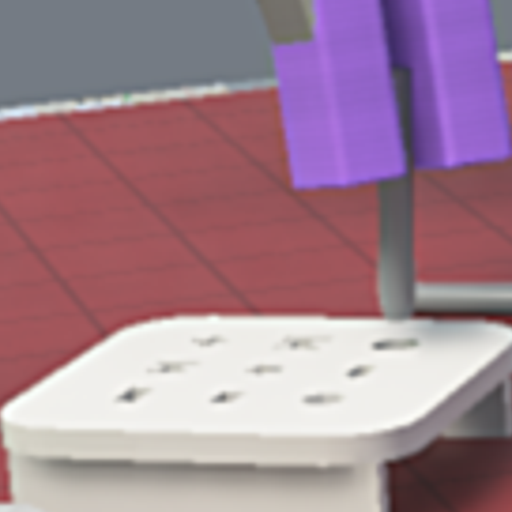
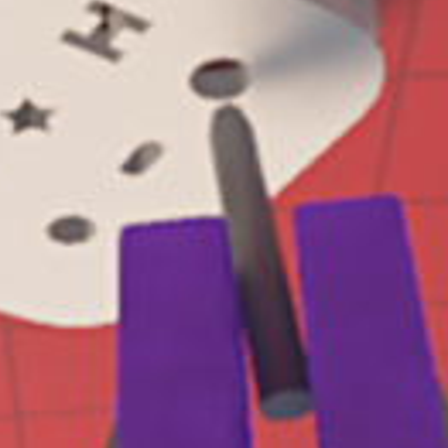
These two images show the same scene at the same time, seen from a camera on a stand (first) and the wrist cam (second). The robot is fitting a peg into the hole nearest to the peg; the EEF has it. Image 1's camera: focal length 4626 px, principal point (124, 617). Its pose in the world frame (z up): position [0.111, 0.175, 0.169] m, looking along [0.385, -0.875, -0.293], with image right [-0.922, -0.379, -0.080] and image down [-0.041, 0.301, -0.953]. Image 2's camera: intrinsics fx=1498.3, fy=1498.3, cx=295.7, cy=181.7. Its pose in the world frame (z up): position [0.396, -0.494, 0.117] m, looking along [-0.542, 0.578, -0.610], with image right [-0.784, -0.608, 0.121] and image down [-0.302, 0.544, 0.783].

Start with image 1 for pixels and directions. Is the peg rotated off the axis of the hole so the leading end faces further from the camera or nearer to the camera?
nearer
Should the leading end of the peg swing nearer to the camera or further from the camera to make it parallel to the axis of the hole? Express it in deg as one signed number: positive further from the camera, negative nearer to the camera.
+3
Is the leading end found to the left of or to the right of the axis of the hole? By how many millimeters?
right, 1 mm
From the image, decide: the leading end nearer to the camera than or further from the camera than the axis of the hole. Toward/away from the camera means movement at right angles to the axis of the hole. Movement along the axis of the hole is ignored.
nearer
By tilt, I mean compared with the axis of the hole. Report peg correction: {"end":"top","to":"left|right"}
{"end":"top","to":"left"}
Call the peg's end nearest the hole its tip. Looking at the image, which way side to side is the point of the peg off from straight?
Left
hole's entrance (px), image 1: (395, 344)
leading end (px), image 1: (397, 319)
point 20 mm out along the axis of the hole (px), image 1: (386, 202)
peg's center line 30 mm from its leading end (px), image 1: (393, 101)
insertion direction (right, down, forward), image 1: [0.08, 0.95, 0.29]
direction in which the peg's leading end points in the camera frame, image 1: [0.03, 0.97, 0.24]
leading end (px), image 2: (227, 115)
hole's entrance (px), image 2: (220, 79)
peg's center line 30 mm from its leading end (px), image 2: (278, 363)
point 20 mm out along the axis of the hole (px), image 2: (240, 239)
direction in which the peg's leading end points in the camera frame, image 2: [-0.18, -0.75, 0.64]
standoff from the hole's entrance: 4 mm
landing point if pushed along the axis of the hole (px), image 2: (223, 87)
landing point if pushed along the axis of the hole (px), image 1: (399, 346)
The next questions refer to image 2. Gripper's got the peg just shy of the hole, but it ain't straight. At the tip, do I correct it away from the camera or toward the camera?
Toward
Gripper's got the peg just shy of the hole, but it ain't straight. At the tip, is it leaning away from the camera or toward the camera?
Away
